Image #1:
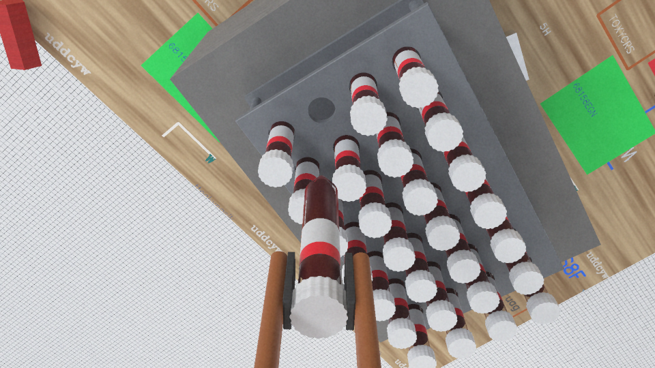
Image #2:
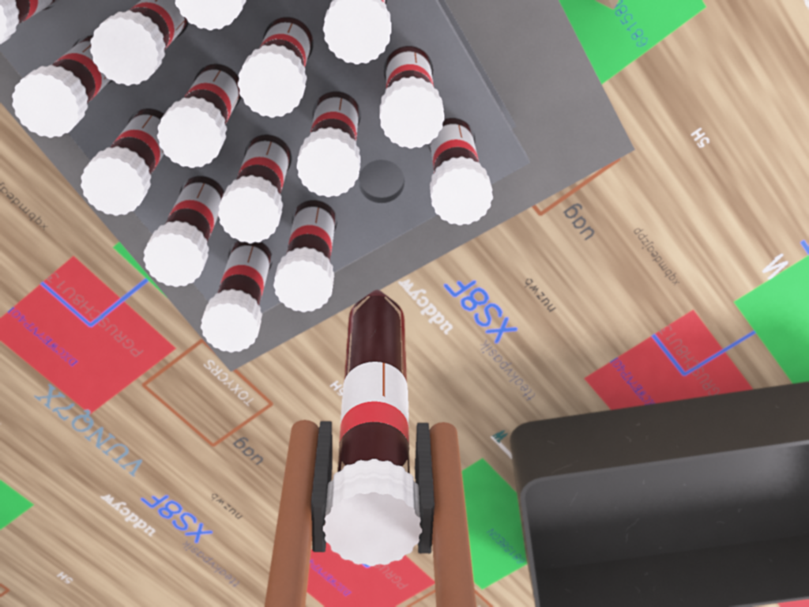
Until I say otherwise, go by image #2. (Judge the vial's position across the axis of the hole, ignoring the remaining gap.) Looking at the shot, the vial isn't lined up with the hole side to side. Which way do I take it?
Right
